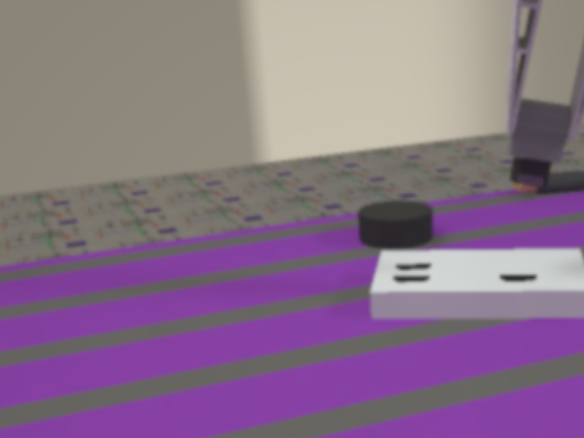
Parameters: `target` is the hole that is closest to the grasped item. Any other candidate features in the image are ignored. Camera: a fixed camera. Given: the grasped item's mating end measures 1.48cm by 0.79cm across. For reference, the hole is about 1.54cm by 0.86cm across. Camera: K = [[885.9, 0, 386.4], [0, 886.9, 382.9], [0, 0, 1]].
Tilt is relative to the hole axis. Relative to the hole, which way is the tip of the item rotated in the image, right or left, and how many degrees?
Left, 10 degrees

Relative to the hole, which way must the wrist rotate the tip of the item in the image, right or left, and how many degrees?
Right, 10 degrees

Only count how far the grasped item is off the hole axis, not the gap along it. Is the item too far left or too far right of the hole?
right

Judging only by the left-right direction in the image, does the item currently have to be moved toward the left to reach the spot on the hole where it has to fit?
Yes
